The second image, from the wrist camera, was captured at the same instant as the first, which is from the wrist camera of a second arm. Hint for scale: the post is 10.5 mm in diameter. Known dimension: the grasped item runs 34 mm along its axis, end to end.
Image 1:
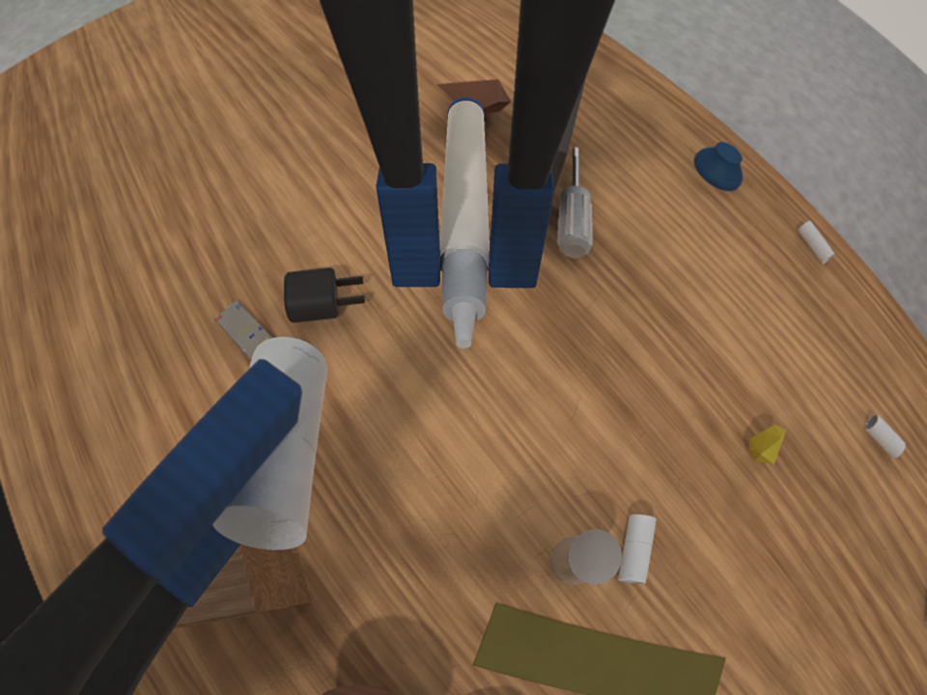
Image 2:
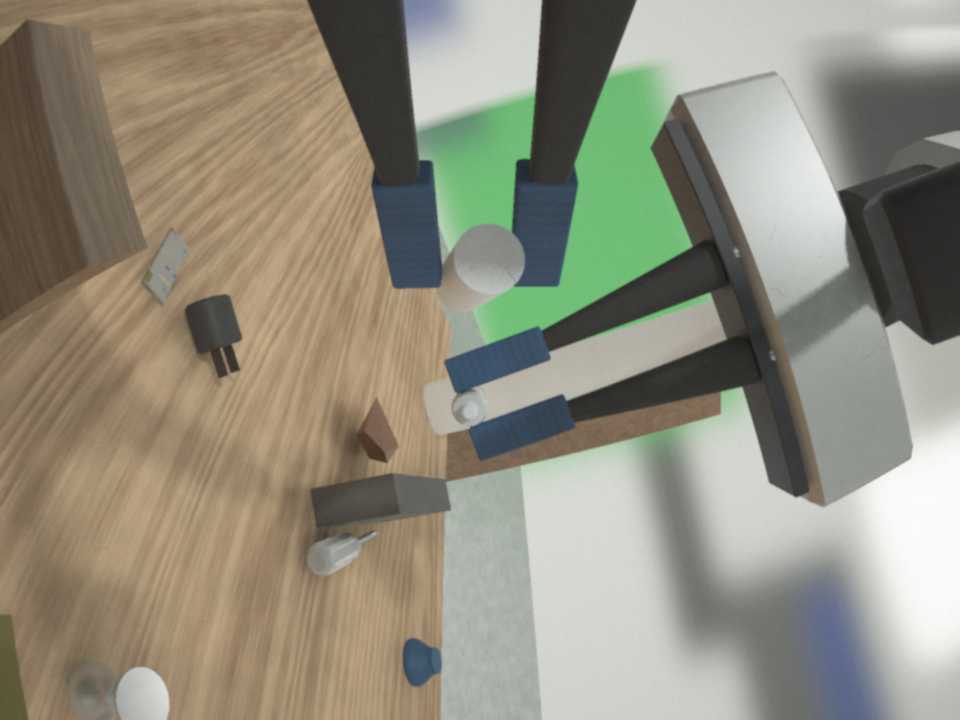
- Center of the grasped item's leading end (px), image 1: (290, 364)
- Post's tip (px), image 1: (463, 343)
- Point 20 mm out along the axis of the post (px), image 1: (462, 429)
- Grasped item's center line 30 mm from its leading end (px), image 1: (262, 506)
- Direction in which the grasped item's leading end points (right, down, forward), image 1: [-0.07, -0.68, 0.73]
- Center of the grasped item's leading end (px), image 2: (462, 284)
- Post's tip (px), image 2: (468, 412)
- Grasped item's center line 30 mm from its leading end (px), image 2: (485, 262)
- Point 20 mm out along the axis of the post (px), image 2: (467, 417)
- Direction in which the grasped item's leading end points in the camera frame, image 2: [-0.18, 0.03, 0.98]
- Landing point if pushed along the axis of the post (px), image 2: (463, 292)
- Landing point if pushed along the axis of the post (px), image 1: (302, 312)

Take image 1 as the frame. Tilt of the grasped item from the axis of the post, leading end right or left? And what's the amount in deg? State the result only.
Left, 3 degrees

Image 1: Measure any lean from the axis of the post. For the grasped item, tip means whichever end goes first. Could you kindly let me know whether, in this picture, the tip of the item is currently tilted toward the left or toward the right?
The tip is tilted toward the left.

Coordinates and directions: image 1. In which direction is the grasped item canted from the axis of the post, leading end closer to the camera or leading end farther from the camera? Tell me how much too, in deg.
Farther, 10 degrees

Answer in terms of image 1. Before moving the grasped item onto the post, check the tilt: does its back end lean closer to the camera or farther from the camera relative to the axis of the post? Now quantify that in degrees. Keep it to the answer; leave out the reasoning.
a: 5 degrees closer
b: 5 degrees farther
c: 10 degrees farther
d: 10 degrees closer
d

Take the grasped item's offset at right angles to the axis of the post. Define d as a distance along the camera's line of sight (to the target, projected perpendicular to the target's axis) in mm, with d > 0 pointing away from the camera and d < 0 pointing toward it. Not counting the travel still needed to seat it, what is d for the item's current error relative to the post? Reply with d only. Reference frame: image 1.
-3.6

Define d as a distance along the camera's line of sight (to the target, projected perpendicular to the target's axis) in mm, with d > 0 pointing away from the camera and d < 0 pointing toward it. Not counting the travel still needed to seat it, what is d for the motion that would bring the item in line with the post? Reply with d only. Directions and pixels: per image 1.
3.6

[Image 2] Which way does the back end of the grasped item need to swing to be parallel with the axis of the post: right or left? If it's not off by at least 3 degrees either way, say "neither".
Left

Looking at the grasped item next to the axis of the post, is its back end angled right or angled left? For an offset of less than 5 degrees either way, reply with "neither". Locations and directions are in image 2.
Right
